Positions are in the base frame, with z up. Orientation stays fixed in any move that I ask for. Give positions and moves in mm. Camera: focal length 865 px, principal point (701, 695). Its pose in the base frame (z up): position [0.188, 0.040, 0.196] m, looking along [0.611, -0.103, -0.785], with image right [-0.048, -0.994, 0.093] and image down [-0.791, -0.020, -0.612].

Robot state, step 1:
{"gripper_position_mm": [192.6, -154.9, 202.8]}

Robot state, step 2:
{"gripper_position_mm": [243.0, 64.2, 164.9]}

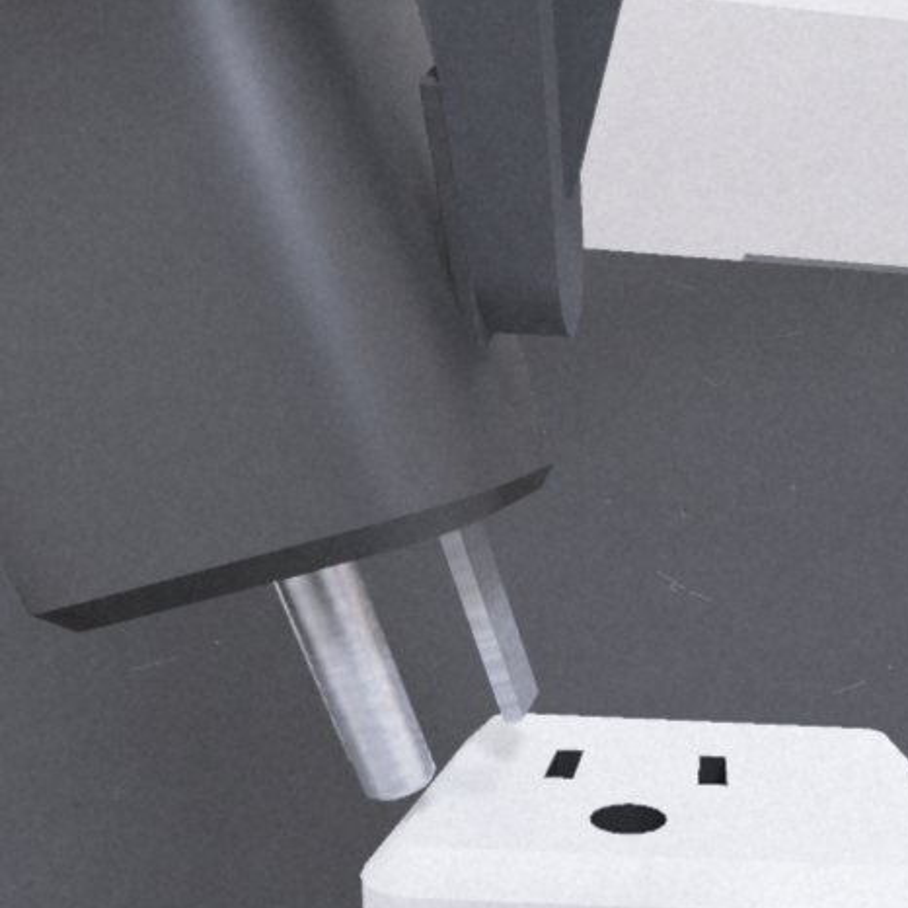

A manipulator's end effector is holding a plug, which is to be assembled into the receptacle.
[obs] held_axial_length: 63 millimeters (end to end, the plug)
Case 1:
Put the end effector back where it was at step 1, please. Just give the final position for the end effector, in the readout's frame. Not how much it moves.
[192.6, -154.9, 202.8]

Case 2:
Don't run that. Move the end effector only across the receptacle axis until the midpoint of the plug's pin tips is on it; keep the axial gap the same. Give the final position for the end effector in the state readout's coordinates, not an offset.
[244.8, 48.8, 163.5]
